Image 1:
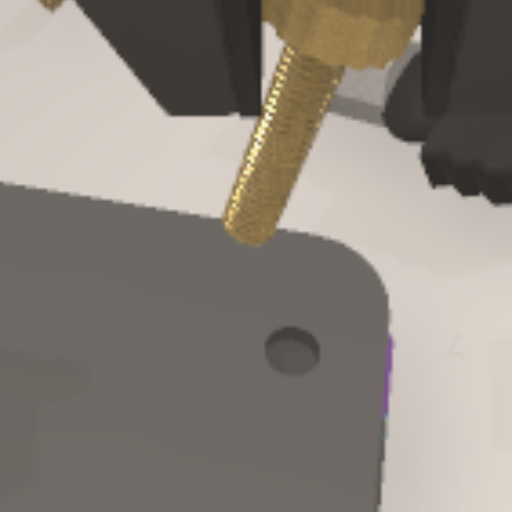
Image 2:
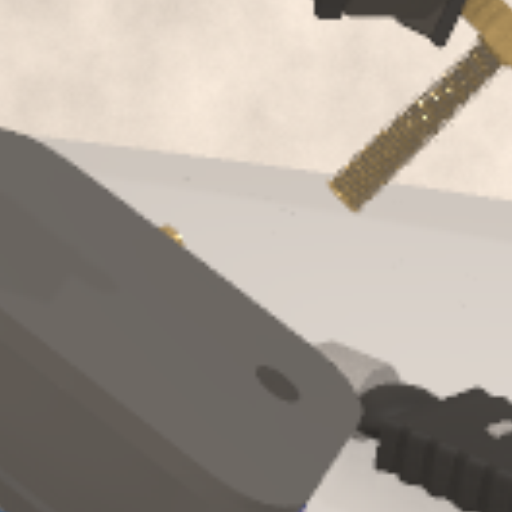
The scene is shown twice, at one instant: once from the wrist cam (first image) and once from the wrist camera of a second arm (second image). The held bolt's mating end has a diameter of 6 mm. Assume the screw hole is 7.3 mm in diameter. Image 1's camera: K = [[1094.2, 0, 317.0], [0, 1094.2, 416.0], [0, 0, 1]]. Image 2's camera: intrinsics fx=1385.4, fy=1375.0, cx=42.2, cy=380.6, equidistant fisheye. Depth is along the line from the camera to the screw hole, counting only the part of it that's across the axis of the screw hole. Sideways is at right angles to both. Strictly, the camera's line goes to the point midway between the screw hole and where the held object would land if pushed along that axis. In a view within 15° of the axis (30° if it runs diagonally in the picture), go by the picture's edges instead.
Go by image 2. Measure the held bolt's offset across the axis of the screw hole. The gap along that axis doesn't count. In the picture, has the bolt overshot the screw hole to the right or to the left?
It has overshot to the left.
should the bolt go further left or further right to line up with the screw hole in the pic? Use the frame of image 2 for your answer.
further right
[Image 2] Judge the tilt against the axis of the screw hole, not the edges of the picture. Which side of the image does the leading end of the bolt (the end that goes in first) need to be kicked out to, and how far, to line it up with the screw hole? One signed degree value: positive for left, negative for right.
-10°
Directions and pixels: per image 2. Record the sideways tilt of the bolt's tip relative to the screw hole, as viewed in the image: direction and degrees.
Left, 10°
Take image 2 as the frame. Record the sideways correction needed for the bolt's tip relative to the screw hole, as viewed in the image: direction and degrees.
Right, 10°
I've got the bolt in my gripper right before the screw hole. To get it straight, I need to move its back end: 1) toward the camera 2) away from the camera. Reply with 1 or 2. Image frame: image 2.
1
